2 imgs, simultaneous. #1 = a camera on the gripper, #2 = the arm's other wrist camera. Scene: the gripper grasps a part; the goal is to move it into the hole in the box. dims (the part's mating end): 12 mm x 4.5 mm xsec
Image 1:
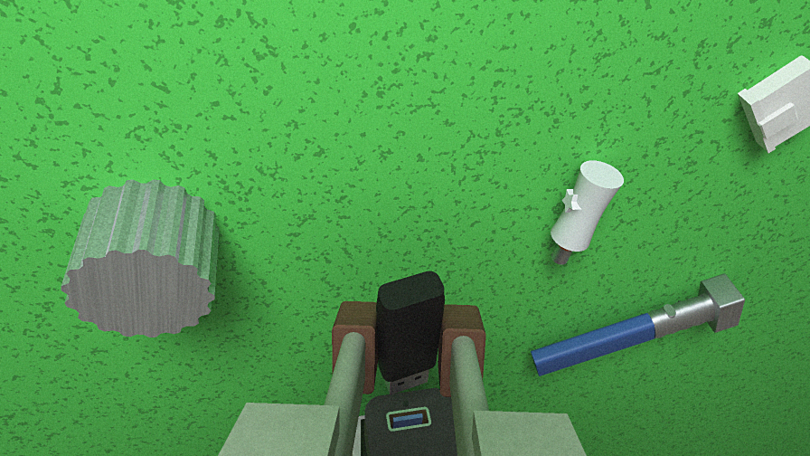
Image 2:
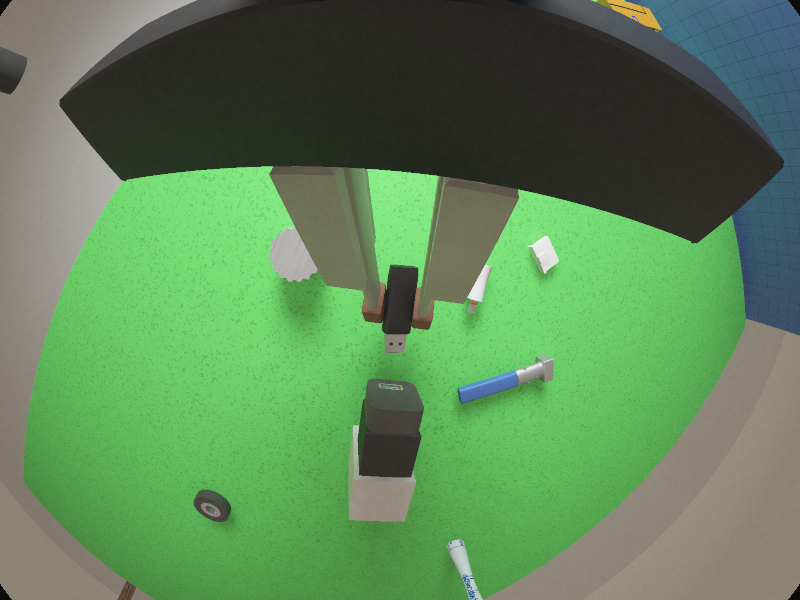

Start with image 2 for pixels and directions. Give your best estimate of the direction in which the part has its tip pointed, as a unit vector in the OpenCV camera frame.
[-0.13, 0.96, 0.26]

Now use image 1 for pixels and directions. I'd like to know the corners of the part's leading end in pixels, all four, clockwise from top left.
(384, 381), (422, 368), (428, 382), (389, 395)

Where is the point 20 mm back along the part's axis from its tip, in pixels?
(408, 350)

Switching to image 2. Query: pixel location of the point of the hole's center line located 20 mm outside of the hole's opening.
(396, 355)

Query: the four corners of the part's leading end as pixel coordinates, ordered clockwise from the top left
(382, 349), (402, 349), (404, 352), (384, 353)

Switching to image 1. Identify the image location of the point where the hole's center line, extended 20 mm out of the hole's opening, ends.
(412, 387)

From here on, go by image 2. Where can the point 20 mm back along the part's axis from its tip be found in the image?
(397, 318)

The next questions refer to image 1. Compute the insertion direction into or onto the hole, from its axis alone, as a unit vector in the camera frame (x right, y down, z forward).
[-0.06, 0.70, 0.71]

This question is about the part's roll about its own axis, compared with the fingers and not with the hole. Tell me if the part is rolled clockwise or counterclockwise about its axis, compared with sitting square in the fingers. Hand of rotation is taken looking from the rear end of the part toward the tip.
Counterclockwise

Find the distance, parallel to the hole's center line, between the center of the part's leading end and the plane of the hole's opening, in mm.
22 mm

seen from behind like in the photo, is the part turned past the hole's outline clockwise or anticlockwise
anticlockwise

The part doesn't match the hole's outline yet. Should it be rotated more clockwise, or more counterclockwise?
It should be rotated more clockwise.

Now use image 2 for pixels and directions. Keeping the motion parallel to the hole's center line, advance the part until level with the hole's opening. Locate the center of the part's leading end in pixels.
(387, 385)

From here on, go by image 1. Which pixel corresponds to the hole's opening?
(408, 418)

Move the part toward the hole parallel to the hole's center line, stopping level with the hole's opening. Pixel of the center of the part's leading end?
(402, 417)

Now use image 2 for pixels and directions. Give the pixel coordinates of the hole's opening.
(390, 386)

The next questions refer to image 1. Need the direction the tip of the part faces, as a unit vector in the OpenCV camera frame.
[-0.02, 0.63, 0.77]

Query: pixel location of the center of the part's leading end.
(406, 382)

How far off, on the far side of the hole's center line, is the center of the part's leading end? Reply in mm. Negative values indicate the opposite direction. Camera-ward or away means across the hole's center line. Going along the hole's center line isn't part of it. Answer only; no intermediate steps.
0

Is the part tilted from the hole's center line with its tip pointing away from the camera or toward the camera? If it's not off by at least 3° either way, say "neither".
Away

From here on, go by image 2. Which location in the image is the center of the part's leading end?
(393, 351)

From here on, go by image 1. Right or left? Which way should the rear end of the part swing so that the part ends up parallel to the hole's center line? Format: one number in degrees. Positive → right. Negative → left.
1

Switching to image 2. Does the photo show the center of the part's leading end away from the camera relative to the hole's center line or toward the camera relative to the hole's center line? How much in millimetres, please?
0 mm
